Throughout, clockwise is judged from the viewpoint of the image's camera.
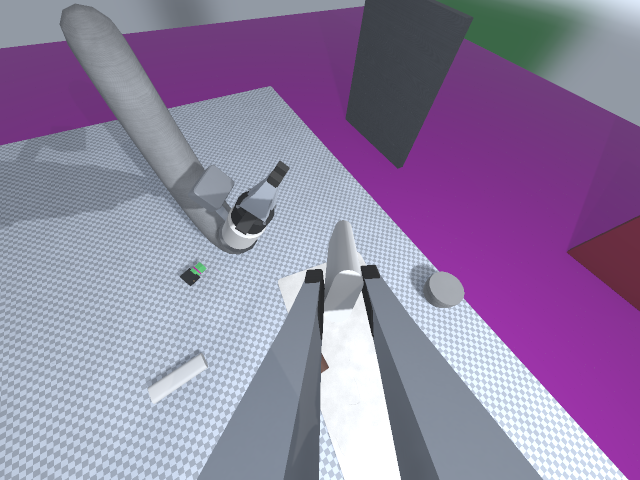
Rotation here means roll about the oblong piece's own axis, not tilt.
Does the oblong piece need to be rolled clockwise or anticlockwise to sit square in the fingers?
anticlockwise
